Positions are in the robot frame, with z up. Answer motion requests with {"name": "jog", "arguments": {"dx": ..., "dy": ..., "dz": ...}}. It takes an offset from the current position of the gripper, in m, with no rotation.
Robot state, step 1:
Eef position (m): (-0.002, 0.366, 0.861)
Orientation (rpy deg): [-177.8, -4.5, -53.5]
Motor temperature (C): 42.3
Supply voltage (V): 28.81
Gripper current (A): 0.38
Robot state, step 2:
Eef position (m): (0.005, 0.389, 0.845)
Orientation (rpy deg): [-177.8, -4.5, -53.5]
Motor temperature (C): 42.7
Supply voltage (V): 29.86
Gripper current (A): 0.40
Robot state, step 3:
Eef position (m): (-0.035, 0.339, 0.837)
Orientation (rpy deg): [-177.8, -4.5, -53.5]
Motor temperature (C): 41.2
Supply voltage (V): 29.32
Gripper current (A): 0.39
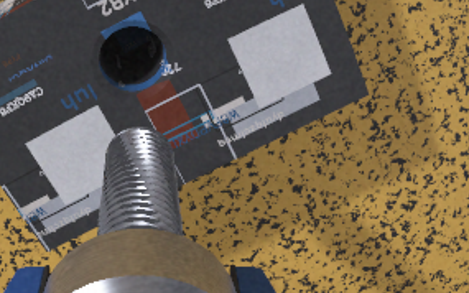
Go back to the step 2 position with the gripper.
{"name": "jog", "arguments": {"dx": 0.040, "dy": 0.050, "dz": 0.008}}
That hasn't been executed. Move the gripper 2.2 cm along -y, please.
{"name": "jog", "arguments": {"dx": 0.000, "dy": -0.022, "dz": 0.000}}
